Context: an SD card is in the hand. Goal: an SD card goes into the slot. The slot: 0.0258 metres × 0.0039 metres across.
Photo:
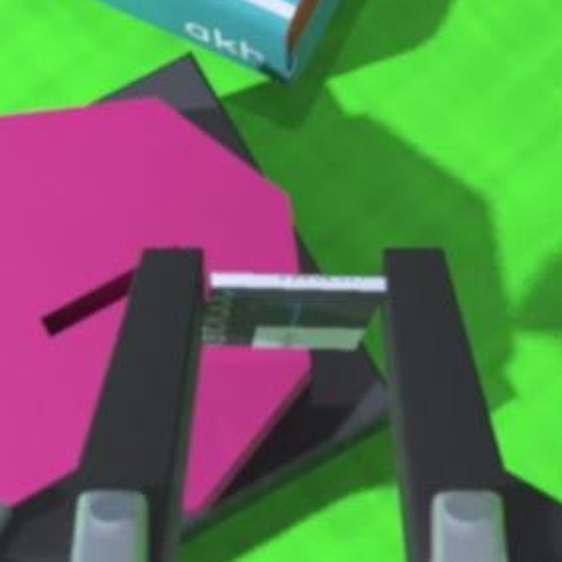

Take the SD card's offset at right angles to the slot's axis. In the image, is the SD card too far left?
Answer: No
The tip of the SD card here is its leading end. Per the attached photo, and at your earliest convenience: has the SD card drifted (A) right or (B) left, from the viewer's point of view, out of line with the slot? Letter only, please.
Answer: A
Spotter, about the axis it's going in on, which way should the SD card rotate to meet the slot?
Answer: Counterclockwise
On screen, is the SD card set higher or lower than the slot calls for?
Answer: lower
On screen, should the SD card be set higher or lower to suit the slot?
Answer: higher
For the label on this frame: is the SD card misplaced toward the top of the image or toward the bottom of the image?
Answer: Bottom
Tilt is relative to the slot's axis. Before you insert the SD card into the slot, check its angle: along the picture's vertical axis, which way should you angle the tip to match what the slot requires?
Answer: Up
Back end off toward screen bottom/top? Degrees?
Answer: Toward screen top, 3°
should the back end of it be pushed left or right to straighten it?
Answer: left
